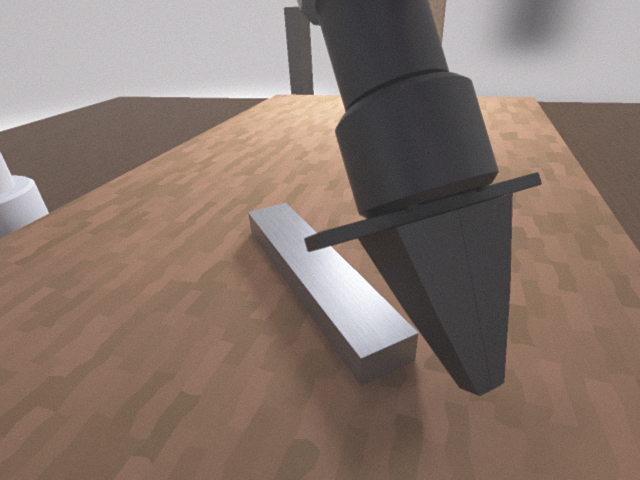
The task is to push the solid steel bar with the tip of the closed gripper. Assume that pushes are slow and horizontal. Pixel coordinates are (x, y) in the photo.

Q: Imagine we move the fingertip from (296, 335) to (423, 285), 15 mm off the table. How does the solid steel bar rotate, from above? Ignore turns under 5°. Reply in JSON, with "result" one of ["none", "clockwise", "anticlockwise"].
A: {"result": "anticlockwise"}
